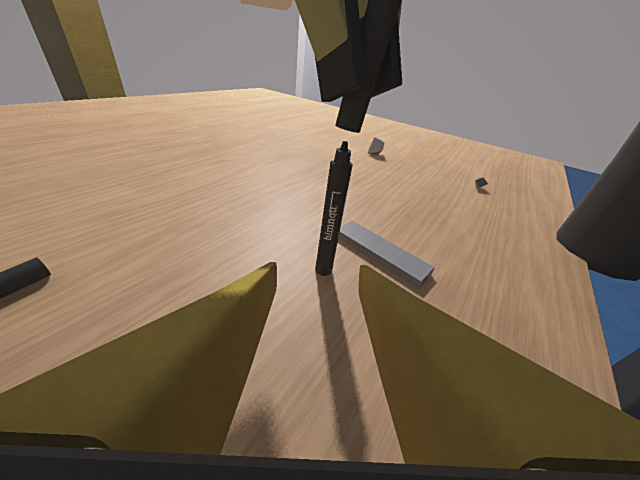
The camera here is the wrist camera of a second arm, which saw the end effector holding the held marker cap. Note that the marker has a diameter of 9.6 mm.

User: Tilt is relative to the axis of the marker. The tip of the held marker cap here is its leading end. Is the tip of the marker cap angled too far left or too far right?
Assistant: Too far left
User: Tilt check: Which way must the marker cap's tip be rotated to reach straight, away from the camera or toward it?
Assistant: The tip must be rotated 6.6° away from the camera.
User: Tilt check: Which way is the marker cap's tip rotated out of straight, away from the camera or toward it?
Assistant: The tip is rotated 6.6° toward the camera.
